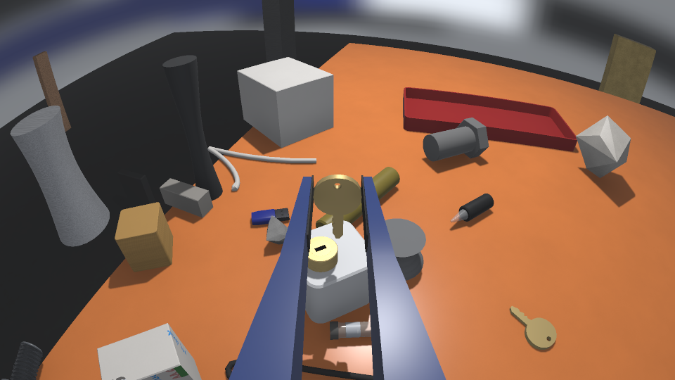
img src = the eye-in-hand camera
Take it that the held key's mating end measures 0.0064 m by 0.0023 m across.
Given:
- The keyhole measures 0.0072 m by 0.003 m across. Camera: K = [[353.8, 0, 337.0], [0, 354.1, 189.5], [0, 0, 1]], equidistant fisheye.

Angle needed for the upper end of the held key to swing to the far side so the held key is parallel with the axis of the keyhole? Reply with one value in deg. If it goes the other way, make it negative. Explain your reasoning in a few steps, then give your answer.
If it were straight, the held key would be seen about 44° from end-on
It's seen about 44° from end-on
Its upper end leans 44 - 44 = 0°
=> 0

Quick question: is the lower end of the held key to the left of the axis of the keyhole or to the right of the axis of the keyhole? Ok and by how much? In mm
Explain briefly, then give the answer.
Lower end at [337, 237], keyhole at [320, 248]
Gap along the axis ≈ 11.4 mm
Pushed straight in, it lands at [337, 250]
Its miss has a component of 16.9 px right
Scale that way ≈ 1.66 px/mm
Offset = 16.9 / 1.66 = 10.2 mm
=> 10.2 mm right
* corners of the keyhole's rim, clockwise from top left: [314, 248], [324, 244], [327, 248], [316, 252]
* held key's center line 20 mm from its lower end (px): [337, 211]
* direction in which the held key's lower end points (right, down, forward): [0.00, 0.78, 0.62]
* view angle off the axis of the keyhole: 42°
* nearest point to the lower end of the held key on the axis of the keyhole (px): [319, 235]
